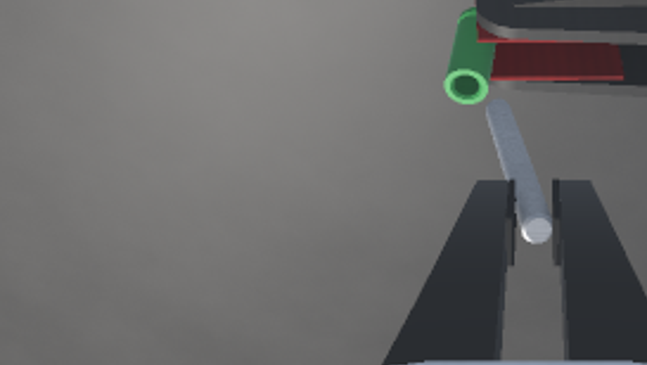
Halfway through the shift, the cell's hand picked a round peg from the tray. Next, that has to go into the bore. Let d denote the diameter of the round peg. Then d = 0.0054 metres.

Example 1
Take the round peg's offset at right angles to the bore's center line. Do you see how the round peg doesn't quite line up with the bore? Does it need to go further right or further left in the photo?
It needs to go further left.

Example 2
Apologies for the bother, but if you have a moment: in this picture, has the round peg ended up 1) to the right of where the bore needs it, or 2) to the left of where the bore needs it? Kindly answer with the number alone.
1

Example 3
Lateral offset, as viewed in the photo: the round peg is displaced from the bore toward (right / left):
Right

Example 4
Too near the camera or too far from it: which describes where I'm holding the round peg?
Too far from it.

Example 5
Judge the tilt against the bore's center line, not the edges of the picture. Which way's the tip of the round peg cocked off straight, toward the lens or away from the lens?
Away

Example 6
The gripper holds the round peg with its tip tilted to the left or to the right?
The tip is tilted to the left.

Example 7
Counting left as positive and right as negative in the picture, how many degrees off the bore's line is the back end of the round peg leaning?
-9°

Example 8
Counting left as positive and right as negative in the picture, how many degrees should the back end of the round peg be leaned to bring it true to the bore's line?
9°
